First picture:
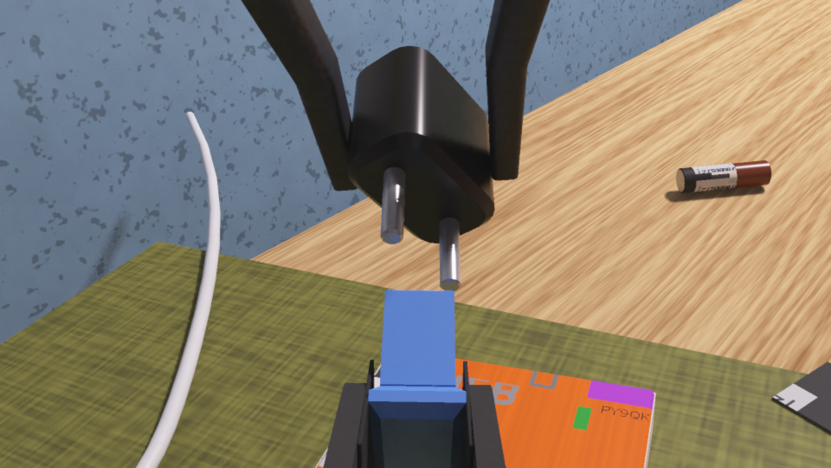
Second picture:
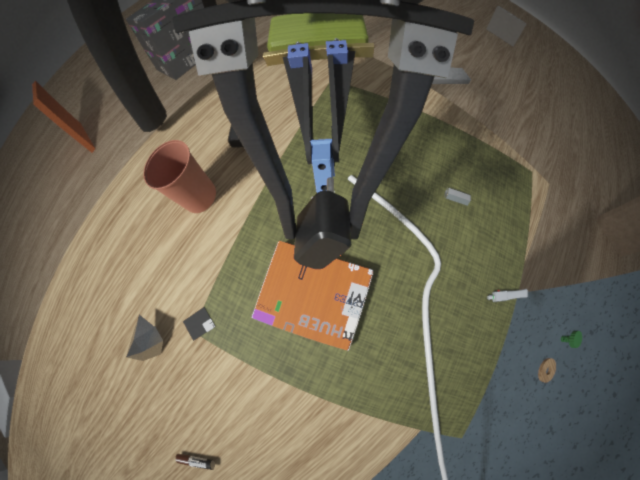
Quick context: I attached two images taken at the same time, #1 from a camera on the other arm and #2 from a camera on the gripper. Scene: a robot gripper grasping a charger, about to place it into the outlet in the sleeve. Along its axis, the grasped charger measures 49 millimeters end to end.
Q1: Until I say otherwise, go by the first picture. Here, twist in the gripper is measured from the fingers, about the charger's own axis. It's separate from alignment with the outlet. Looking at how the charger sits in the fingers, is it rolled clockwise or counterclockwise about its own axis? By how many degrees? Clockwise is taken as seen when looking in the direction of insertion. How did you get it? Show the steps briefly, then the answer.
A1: Across its tip, its midline runs from (413, 267) to (430, 259)
Square in the fingers, that would run from (411, 264) to (432, 263)
So it's rolled about 31° clockwise
So: Clockwise, 31 degrees
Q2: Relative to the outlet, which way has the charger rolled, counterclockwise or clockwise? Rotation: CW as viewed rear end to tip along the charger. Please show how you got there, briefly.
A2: Across its tip, its midline runs from (413, 267) to (430, 259)
Matched to the outlet, that would run from (411, 263) to (432, 263)
So it's rolled about 37° clockwise
So: Clockwise
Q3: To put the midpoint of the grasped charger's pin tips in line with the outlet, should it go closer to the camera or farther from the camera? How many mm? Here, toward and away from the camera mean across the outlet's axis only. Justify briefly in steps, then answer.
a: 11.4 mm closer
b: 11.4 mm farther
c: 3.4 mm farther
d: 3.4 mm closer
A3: The first picture: tip at (422, 263), outlet at (419, 338)
The second picture: tip at (322, 188), outlet at (323, 177)
Let g be the gap along the axis, d the offset away from the first picture's camera, and s the offset to the right in the first picture
s ≈ 0.2 mm
In the first picture it looks 14.4 mm out along the axis: 0.84 g - 0.54 d = 14.4
In the second picture it looks 7.2 mm out along the axis: 0.65 g + 0.75 d + 0.09 s = 7.2
Solving: g = 15.0 mm, d = -3.4 mm
So: c
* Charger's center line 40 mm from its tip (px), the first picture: (423, 126)
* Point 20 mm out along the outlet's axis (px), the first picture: (421, 254)
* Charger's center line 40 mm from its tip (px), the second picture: (321, 240)
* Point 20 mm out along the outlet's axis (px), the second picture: (322, 198)
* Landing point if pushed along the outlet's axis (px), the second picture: (322, 173)
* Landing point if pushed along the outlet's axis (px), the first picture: (421, 328)
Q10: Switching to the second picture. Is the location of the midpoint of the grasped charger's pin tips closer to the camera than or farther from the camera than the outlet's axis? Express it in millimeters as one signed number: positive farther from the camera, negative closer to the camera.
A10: -3.3
